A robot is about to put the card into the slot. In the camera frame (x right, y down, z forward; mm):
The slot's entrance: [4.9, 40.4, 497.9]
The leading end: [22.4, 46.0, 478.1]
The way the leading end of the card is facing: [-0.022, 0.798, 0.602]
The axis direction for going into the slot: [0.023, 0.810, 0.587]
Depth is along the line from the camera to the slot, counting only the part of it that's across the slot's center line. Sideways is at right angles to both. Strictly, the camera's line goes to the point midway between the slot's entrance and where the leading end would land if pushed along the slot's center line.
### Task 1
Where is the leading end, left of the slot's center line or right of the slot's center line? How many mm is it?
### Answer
Right, 18 mm

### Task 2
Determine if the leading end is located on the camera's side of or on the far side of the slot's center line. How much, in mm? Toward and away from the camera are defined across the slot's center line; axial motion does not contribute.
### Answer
Camera's side, 19 mm

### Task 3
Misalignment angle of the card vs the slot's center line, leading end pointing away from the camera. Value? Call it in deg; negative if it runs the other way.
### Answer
1

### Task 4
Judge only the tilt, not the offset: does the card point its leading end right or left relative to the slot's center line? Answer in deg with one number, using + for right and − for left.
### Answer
-3
